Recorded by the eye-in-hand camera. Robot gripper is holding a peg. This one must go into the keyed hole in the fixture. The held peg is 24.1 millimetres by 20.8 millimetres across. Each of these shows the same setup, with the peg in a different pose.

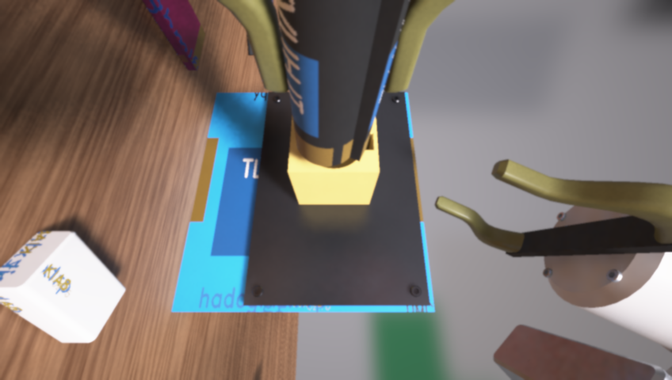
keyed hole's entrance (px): (333, 141)
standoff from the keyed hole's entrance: 6.6 mm

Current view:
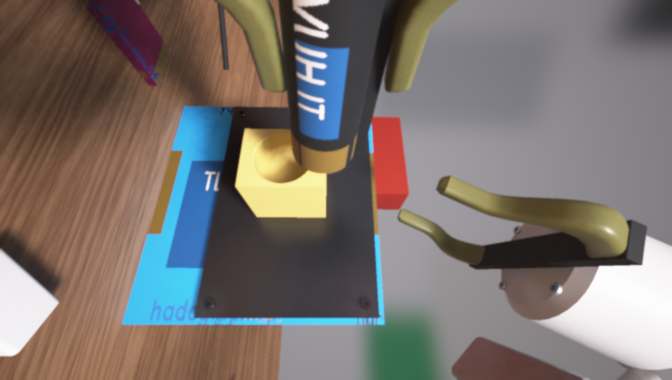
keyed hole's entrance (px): (282, 156)
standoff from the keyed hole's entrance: 12.3 mm

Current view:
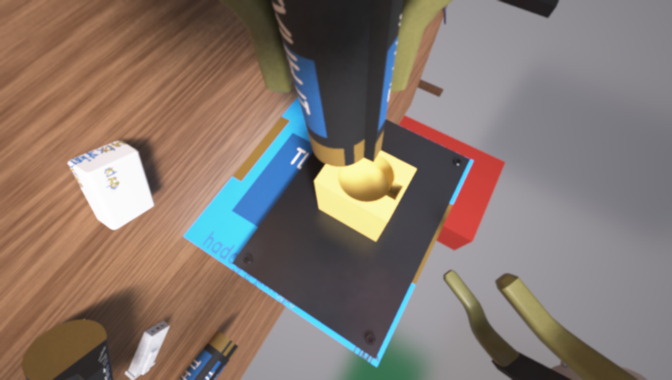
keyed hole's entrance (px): (366, 174)
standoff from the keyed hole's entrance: 17.9 mm

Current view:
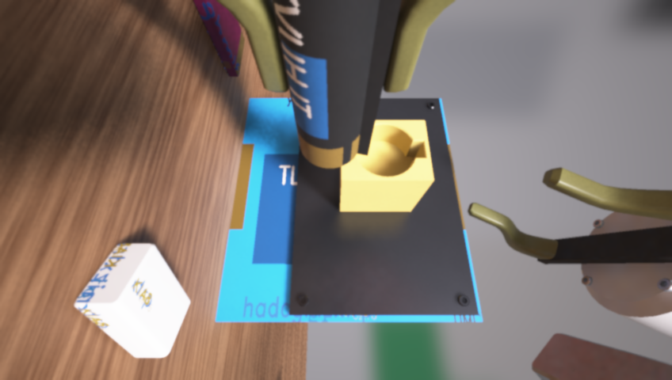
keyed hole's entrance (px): (385, 148)
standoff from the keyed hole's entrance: 6.8 mm

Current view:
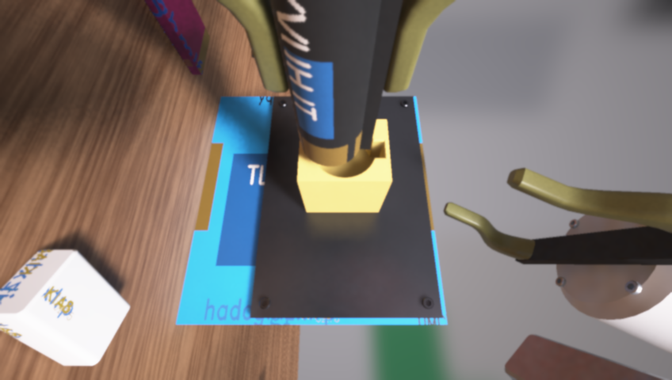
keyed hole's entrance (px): (344, 148)
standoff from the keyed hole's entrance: 4.7 mm

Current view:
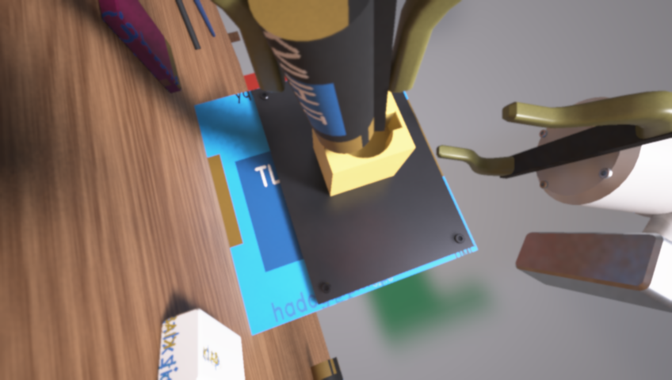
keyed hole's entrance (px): (362, 129)
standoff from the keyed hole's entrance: 6.3 mm
